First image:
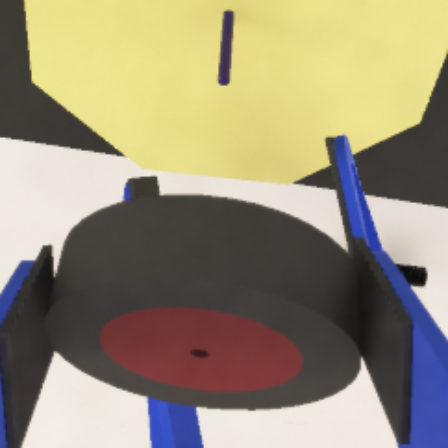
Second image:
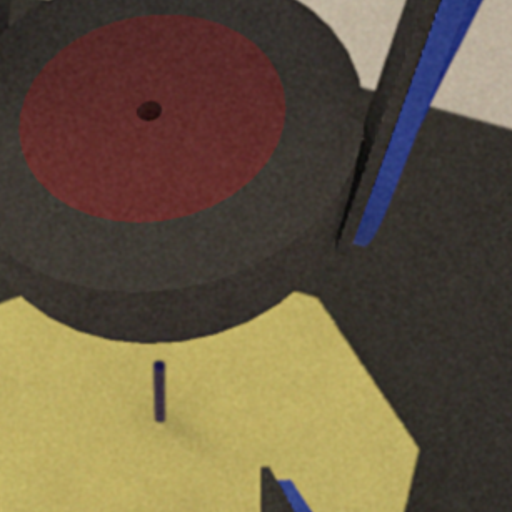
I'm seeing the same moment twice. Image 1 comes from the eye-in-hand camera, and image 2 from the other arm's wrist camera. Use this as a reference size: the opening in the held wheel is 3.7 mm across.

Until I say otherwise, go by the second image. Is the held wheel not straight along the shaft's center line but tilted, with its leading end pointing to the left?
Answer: no
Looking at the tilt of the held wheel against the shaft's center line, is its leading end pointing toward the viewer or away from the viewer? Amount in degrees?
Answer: away, 6°
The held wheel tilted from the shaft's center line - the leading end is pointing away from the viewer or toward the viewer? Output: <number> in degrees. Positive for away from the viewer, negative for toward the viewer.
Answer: 6
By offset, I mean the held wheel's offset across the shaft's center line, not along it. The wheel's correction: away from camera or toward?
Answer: Toward the camera.
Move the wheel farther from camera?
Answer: No
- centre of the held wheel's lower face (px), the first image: (209, 274)
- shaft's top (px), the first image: (223, 82)
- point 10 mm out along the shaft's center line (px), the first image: (221, 110)
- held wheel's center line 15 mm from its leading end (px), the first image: (200, 346)
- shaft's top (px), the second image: (159, 364)
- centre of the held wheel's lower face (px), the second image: (159, 181)
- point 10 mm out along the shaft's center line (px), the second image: (158, 342)
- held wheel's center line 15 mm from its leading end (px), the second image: (150, 117)
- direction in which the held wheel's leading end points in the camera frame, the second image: [0.13, 0.42, 0.90]
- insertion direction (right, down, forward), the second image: [0.05, 0.51, 0.86]
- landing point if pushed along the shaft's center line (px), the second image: (161, 359)
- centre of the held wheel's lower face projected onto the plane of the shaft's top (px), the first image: (224, 77)
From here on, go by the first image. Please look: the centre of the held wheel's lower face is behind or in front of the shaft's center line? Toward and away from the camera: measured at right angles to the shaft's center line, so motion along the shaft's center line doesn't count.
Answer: in front
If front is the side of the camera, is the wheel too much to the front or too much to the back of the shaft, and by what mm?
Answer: Too much to the front, 1.5 mm.
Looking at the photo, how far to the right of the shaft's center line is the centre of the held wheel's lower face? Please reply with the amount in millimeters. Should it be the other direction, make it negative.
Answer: 0.0
